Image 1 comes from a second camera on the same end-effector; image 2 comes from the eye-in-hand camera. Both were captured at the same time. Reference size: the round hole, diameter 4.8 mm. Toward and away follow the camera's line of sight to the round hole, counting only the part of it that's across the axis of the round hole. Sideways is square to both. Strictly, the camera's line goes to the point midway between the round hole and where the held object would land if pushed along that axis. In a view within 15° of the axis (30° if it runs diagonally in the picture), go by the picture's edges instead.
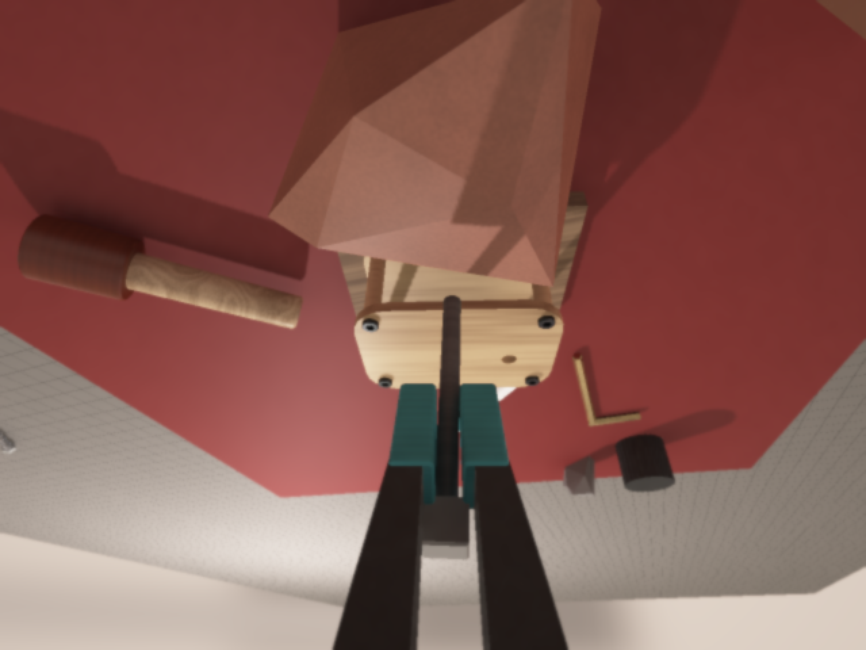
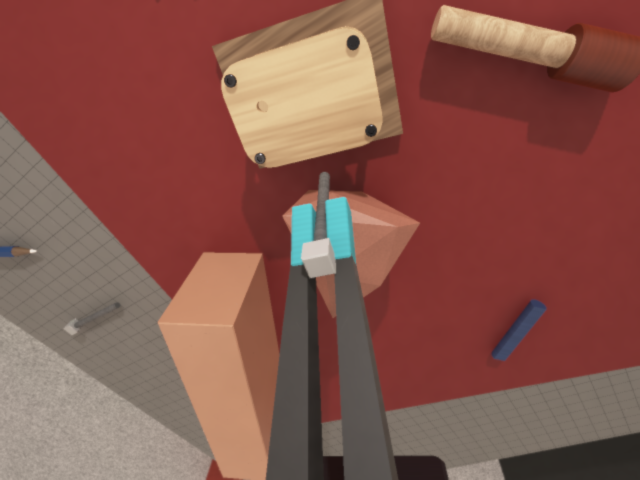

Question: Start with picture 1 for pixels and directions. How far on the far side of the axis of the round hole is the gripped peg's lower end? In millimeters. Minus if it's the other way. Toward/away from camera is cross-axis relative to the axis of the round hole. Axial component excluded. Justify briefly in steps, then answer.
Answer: Picture 1: tip at [452, 301], round hole at [509, 359]
Picture 2: tip at [324, 176], round hole at [262, 106]
Let g be the gap along the axis, d the offset away from picture 1's camera, and s the offset to the right in picture 1
s ≈ -14.7 mm
In picture 1 it looks -15.6 mm out along the axis: 0.85 g + 0.53 d + 0.03 s = -15.6
In picture 2 it looks 37.7 mm across the axis (down is positive): -0.94 d - 0.34 s = 37.7
Solving: g = 3.9 mm, d = -34.8 mm
=> -34.8
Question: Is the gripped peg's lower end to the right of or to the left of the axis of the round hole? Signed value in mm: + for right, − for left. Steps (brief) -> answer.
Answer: Tip at [452, 301], round hole at [509, 359]
Gap along the axis ≈ 3.8 mm
Pushed straight in, it lands at [452, 290]
Its miss has a component of 51.9 px left
Scale that way ≈ 3.54 px/mm
Offset = 51.9 / 3.54 = 14.7 mm
=> -14.7
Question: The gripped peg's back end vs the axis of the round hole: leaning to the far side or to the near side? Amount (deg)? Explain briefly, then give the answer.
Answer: Tip at [452, 301]
50 mm back along its center line: [446, 501]
If it were straight, that would be at [455, 509]
The difference has a component of 6.9 px to the near side
At about 1.64 px/mm, that's 6.9 / 1.64 = 4.2 mm
Its back end leans asin(4.2 / 50) = 5° that way, so its tip points to the far side
=> Near side, 5 degrees
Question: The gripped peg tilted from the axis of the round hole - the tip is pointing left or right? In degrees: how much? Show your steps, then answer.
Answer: Tip at [452, 301]
50 mm back along its center line: [446, 501]
If it were straight, that would be at [455, 509]
The difference has a component of 7.2 px left
At about 5.44 px/mm, that's 7.2 / 5.44 = 1.3 mm
Its back end leans asin(1.3 / 50) = 1° that way, so its tip points right
=> Right, 1 degree
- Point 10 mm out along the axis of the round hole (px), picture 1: [511, 387]
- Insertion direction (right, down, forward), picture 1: [0.01, -0.80, 0.60]
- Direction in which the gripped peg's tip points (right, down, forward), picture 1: [0.05, -0.75, 0.67]
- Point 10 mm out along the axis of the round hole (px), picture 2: [256, 112]
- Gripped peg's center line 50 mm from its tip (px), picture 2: [319, 249]
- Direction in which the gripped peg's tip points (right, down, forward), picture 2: [0.04, -0.60, 0.80]
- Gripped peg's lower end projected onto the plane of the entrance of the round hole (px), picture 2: [325, 173]
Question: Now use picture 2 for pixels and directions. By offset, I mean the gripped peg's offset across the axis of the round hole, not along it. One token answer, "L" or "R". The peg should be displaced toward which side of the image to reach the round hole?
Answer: L
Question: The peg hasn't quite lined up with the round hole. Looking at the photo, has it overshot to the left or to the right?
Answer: It has overshot to the right.
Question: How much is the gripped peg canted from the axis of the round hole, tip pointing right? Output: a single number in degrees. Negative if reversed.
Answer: -5
